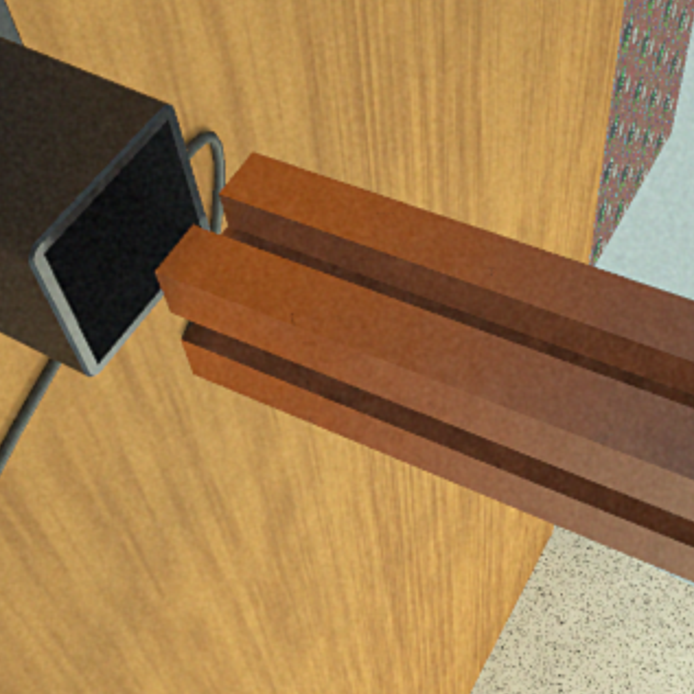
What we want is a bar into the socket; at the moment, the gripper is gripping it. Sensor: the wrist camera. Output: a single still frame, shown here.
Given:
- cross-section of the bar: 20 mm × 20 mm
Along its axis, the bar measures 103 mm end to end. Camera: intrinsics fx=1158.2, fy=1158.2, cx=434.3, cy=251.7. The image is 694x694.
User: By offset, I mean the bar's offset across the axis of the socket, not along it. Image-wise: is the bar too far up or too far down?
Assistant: Too far up
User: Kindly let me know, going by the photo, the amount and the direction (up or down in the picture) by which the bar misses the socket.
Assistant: Up, 2.2 mm
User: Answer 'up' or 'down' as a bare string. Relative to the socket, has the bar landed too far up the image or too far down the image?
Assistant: up
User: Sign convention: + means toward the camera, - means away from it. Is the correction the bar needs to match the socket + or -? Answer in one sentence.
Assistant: The correction is +.
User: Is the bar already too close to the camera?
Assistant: No
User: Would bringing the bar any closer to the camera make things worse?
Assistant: No
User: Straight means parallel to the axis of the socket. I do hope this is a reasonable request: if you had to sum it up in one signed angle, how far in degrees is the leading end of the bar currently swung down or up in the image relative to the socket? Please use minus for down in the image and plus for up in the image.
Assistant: -3°
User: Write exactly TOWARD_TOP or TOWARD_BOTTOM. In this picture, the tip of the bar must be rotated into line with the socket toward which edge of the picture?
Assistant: TOWARD_TOP
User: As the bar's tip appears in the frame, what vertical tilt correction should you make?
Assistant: Tip tilted up
